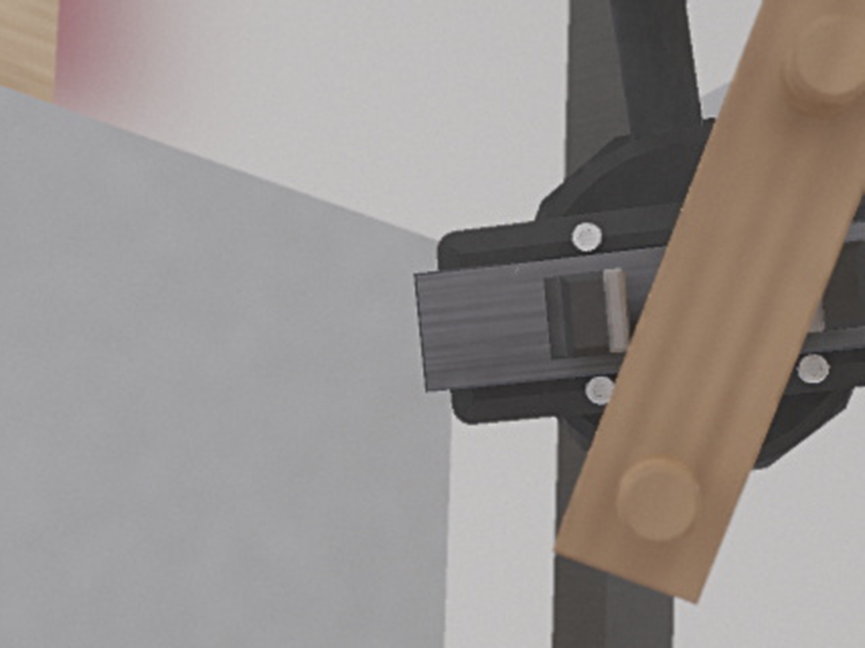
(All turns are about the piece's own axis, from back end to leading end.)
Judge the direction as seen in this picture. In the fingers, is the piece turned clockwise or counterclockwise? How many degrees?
Clockwise, 26 degrees
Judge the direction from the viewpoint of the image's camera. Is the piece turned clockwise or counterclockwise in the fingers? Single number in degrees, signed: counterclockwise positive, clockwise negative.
-26
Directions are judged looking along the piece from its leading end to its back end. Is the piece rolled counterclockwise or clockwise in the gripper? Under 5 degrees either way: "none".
Clockwise
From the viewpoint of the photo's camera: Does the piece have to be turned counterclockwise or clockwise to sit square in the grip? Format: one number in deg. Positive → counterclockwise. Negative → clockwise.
26
